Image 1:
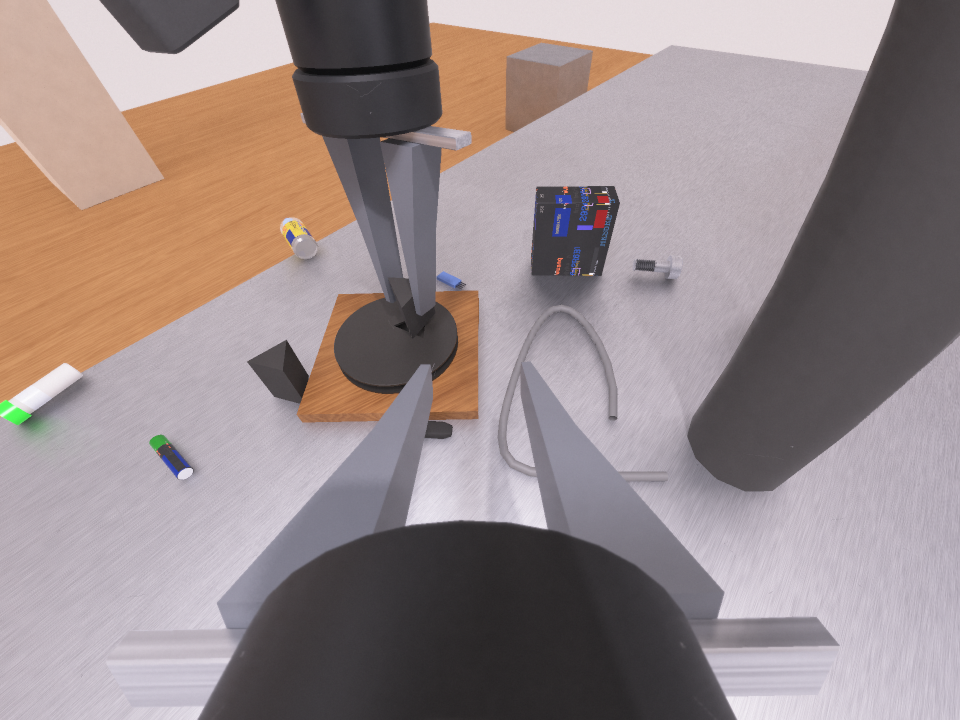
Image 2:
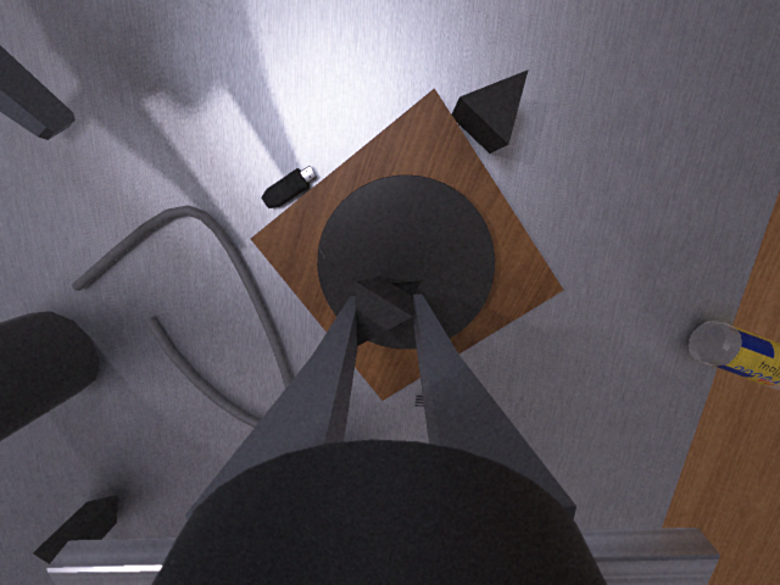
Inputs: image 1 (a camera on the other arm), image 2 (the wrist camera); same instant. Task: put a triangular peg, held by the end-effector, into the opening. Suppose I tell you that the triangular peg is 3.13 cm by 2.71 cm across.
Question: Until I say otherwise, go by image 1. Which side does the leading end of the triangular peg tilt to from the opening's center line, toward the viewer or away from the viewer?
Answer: Away
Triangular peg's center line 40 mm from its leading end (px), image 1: [407, 292]
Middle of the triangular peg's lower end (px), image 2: [394, 302]
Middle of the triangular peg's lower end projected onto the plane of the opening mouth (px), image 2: [394, 300]
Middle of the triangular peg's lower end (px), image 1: [416, 320]
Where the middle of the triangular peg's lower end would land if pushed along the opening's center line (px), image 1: [416, 324]
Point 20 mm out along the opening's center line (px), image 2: [394, 308]
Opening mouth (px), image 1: [414, 325]
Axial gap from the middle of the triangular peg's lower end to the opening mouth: 4.2 mm
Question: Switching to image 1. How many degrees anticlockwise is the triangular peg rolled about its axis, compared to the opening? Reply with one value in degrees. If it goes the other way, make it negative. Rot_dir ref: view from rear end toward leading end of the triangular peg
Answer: -35
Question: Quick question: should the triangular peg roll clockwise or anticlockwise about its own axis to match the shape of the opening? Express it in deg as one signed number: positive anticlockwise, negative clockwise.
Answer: 35
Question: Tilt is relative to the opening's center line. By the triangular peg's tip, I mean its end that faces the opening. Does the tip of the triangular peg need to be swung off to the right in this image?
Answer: No.
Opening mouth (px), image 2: [396, 297]
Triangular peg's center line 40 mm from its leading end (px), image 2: [377, 313]
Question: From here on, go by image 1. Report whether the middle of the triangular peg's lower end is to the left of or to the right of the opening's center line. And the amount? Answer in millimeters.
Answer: Right, 2.2 mm
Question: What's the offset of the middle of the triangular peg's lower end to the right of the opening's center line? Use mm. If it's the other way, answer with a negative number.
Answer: 2.2
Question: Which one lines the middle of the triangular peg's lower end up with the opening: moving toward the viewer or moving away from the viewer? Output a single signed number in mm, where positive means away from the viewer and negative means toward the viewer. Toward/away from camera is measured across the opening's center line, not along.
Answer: -0.3
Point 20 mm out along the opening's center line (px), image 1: [410, 307]
